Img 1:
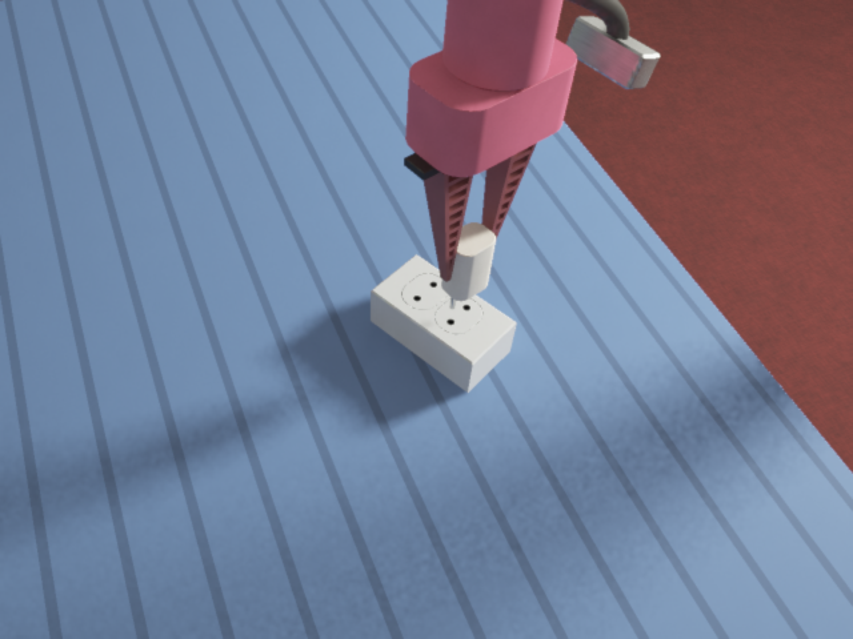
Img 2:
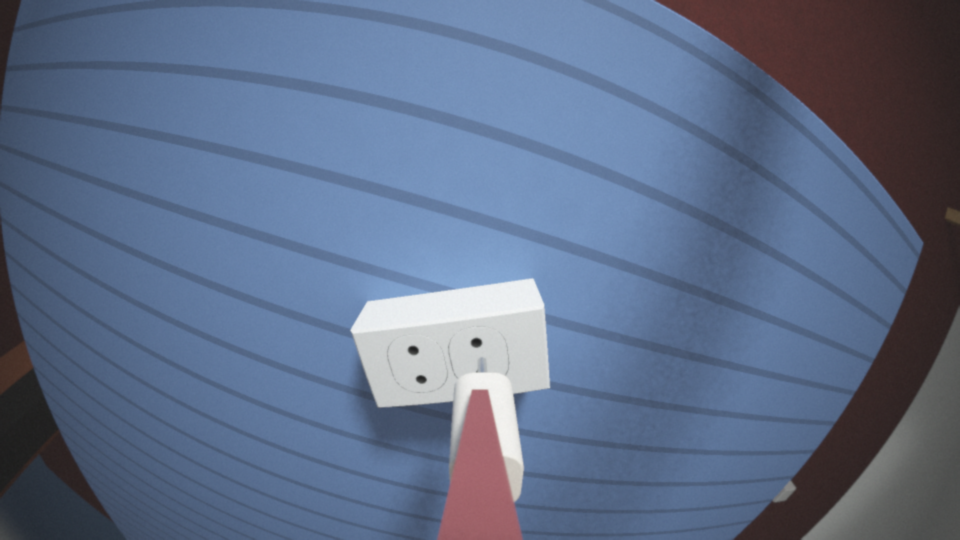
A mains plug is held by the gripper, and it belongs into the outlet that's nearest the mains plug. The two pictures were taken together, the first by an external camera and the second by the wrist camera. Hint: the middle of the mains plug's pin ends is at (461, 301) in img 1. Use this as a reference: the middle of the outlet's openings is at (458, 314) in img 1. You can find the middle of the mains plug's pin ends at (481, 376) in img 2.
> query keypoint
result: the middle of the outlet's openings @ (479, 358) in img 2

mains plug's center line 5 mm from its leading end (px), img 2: (482, 382)
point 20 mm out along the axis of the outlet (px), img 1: (461, 297)
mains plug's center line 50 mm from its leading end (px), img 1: (468, 254)
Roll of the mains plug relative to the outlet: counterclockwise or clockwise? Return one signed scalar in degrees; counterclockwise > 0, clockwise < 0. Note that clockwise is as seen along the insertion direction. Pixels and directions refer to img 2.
-8
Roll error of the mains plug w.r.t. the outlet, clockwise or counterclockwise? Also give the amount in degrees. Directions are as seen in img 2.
clockwise, 8°
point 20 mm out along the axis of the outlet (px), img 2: (479, 380)
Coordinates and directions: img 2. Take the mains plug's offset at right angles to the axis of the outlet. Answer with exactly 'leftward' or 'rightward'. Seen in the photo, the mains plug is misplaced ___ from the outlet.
rightward
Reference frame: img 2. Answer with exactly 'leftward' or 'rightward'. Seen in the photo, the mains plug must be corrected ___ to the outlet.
leftward
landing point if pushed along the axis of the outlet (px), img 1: (459, 315)
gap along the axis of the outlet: 16.7 mm
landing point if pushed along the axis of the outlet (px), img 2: (481, 357)
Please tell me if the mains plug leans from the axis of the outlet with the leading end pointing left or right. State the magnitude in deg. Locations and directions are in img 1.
0°
